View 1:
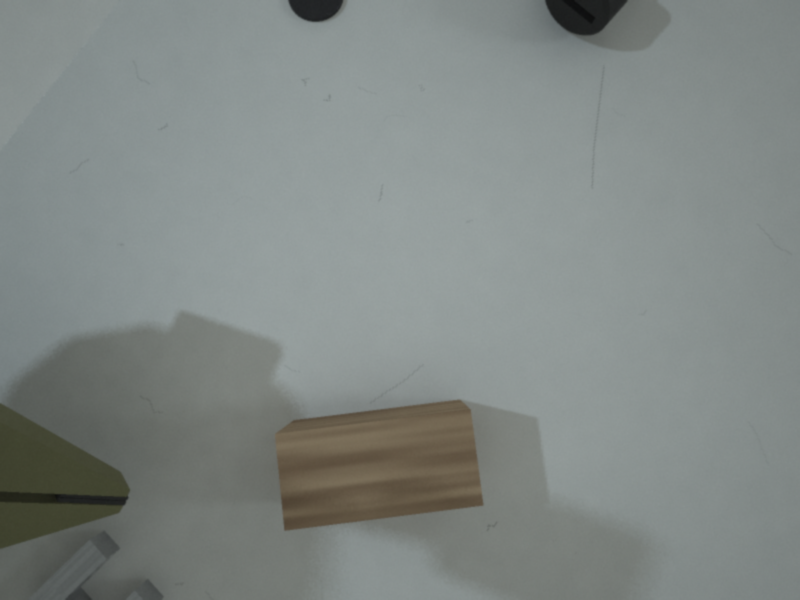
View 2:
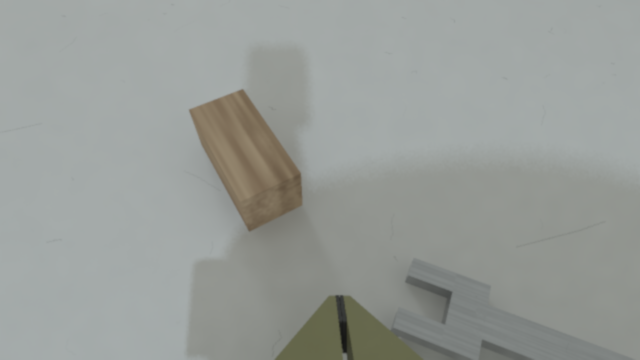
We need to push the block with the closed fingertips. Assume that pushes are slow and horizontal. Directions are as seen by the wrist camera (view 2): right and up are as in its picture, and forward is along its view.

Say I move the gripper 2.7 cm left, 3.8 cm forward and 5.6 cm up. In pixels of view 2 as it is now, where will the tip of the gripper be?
(283, 175)

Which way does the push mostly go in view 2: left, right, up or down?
up

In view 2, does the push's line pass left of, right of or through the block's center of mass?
Right of it

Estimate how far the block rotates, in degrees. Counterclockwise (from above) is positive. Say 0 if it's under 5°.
10
